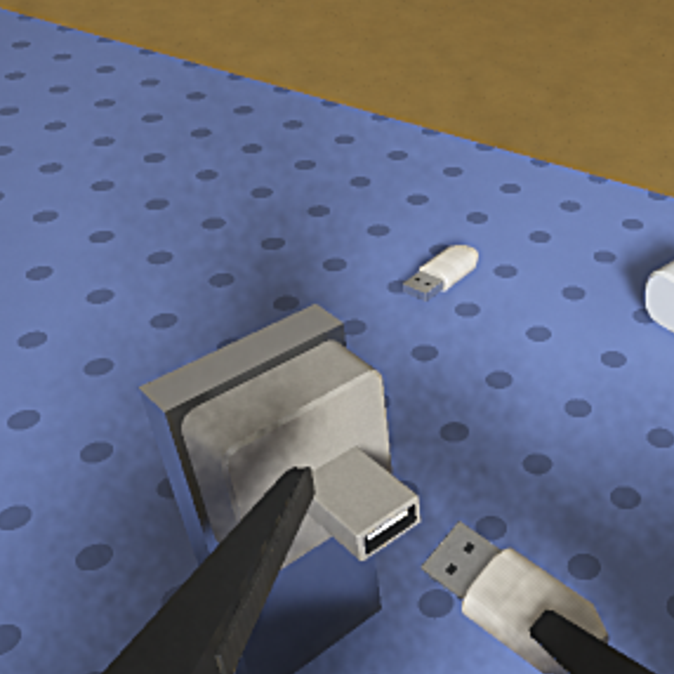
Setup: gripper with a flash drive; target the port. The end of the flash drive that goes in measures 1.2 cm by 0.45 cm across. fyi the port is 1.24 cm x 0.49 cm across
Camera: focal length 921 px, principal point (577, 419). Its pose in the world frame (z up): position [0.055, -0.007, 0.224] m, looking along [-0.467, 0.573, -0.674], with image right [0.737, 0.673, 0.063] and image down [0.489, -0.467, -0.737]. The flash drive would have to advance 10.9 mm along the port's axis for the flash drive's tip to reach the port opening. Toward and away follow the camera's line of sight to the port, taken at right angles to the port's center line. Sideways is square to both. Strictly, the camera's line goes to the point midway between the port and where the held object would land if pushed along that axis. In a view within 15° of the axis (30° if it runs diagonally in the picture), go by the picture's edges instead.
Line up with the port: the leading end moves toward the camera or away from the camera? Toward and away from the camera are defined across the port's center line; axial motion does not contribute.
Toward

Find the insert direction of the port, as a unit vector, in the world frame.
[-1.00, 0.00, 0.00]

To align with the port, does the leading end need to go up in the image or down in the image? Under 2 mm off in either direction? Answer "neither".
Down

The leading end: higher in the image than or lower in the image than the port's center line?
Higher

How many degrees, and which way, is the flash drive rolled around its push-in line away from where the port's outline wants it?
22° counterclockwise.

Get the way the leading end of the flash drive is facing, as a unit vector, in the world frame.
[-1.00, -0.06, 0.00]

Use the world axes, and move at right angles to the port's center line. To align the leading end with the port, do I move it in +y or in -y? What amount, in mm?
-y, 4 mm

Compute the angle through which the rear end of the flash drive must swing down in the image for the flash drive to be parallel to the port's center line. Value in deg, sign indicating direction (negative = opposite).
3

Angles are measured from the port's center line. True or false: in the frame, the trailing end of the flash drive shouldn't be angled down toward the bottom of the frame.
False

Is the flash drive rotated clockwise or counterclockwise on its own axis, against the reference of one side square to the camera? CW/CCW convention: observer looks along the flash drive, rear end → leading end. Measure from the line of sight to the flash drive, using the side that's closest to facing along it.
Clockwise

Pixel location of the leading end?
(442, 547)

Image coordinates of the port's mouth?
(390, 529)

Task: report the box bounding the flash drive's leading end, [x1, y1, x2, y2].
[419, 519, 465, 575]

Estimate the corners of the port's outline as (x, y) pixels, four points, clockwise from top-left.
(364, 537), (414, 504), (415, 521), (367, 554)

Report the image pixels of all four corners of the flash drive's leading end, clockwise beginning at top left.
(458, 519), (465, 528), (426, 575), (419, 567)

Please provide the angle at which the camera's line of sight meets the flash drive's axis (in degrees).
62°

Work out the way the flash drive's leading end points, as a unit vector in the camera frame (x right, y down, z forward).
[-0.78, -0.46, 0.43]

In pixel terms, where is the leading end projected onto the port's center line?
(426, 559)

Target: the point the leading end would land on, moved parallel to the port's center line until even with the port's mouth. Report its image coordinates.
(407, 518)

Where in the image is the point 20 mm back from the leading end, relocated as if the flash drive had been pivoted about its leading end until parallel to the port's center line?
(513, 606)

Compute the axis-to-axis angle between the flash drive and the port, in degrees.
4°
